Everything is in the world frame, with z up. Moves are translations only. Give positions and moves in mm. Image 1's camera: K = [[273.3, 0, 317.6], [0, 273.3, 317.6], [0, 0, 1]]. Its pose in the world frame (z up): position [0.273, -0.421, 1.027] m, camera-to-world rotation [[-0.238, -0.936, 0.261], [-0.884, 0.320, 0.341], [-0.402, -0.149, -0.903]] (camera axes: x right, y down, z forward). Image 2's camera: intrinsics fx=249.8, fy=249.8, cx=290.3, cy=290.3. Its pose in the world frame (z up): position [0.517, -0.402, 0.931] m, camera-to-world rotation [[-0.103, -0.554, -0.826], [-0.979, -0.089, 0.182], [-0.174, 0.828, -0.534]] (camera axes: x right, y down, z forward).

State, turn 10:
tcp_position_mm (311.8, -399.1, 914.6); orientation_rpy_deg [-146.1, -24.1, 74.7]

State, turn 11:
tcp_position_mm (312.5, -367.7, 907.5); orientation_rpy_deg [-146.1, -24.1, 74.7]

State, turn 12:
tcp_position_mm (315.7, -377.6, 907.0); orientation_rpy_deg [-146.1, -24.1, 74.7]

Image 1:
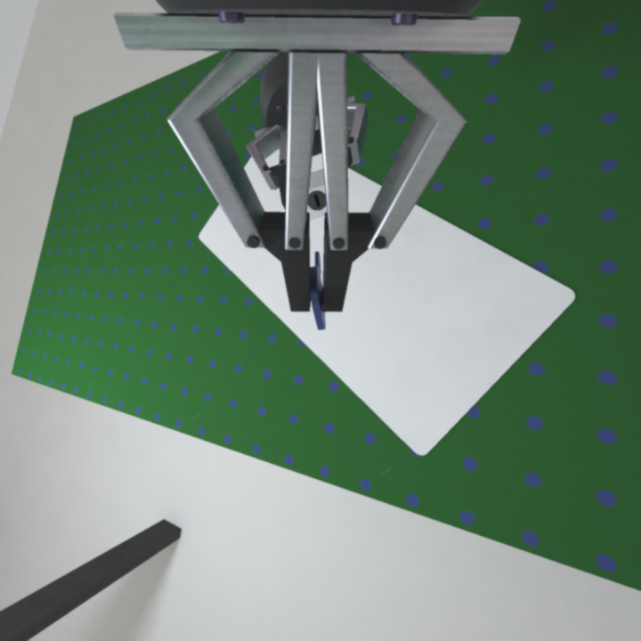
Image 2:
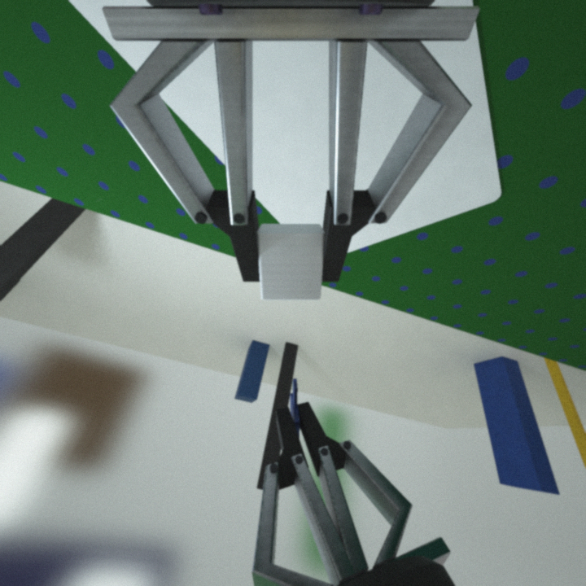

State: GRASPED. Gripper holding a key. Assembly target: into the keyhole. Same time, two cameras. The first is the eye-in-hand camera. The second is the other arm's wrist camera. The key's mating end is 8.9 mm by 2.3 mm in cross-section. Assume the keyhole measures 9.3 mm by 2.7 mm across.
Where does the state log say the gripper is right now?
(315.7, -377.6, 907.0)

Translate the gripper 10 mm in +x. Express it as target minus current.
(10.0, 0.0, 0.0)

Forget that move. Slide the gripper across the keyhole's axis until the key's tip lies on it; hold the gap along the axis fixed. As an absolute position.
(316.9, -378.1, 909.0)
